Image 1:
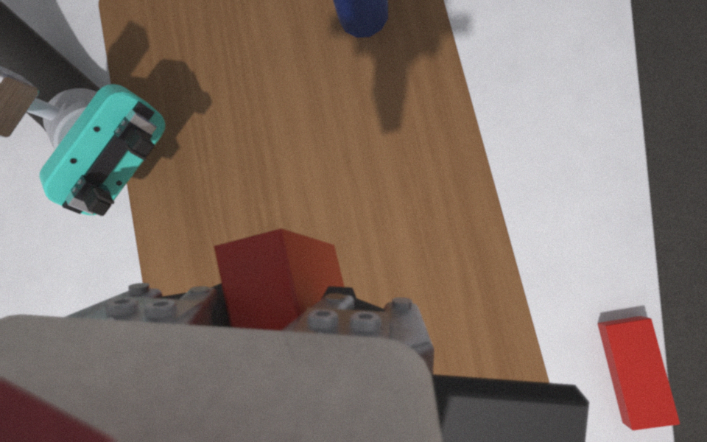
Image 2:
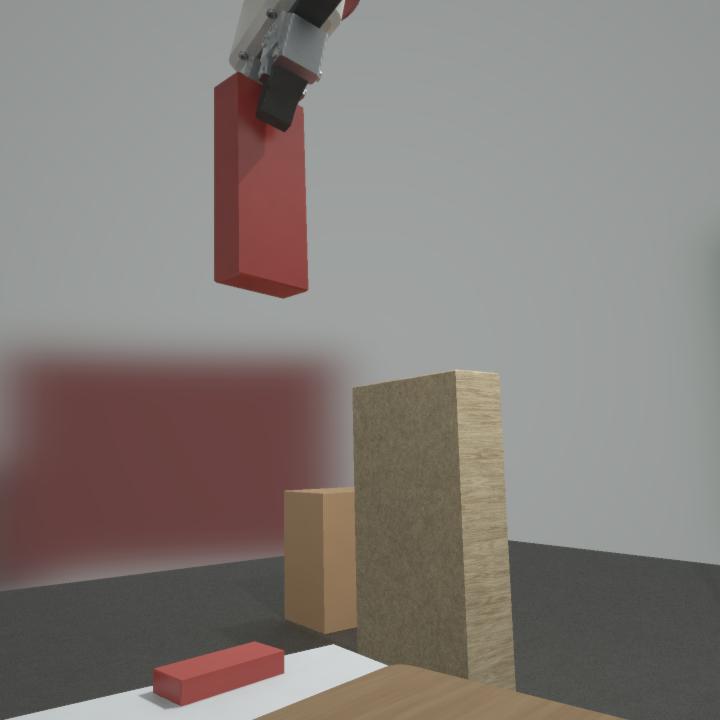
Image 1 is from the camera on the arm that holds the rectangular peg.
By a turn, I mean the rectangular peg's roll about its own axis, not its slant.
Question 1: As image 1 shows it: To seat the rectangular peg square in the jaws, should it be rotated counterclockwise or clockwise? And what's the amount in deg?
clockwise, 17°
